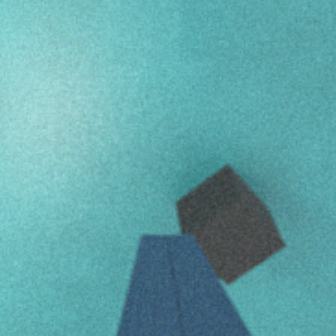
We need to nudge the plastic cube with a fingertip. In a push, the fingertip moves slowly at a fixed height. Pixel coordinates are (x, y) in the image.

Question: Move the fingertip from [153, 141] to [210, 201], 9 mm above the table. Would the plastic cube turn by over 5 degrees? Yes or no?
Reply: No
